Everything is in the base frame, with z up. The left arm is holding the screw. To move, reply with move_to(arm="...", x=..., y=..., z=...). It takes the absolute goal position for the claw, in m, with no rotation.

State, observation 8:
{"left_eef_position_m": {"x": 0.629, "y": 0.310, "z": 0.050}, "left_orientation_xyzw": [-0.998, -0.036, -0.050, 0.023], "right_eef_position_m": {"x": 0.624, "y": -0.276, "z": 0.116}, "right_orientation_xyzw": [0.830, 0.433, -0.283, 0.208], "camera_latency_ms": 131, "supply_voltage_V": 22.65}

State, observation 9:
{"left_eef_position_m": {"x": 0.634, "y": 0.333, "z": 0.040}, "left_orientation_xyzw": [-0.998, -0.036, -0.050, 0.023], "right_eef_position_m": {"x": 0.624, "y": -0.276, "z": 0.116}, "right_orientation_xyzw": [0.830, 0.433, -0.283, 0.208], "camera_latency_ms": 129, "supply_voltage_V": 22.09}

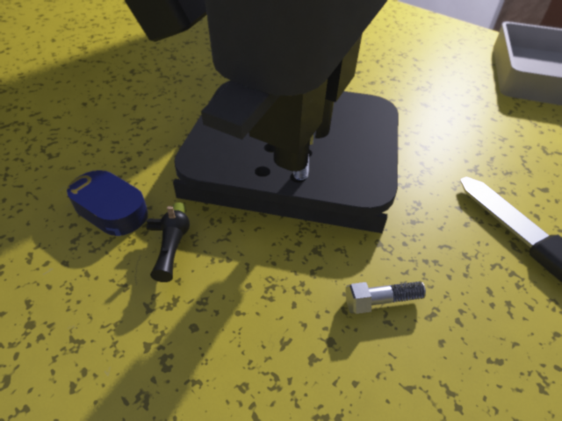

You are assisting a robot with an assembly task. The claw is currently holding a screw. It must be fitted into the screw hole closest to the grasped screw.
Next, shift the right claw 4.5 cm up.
move_to(arm="right", x=0.624, y=-0.276, z=0.161)

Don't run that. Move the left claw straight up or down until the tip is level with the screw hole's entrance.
move_to(arm="left", x=0.634, y=0.333, z=0.039)
